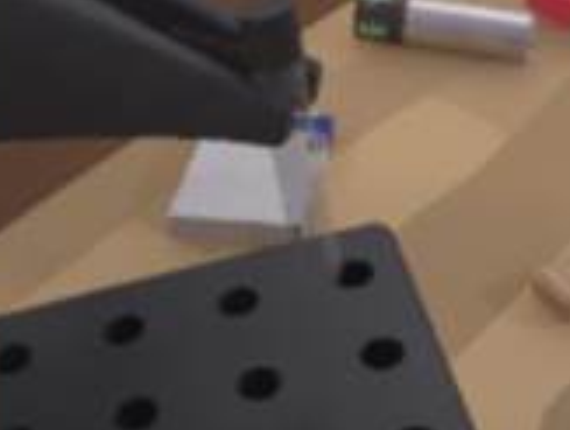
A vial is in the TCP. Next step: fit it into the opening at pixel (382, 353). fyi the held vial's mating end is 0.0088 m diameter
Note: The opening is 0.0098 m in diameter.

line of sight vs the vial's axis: 53°
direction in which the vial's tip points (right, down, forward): [0.15, 0.73, 0.67]
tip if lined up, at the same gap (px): (372, 276)
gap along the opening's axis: 22 mm
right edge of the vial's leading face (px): (339, 270)
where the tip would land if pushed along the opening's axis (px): (333, 350)

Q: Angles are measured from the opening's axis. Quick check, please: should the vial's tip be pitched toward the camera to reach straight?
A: No

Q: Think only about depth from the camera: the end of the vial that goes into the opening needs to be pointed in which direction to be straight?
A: Away from the camera
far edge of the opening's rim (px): (379, 337)

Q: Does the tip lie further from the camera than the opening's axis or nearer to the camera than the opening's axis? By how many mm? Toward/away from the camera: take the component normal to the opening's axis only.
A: further, 3 mm

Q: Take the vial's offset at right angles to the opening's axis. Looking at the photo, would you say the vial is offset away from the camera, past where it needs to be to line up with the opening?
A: Yes
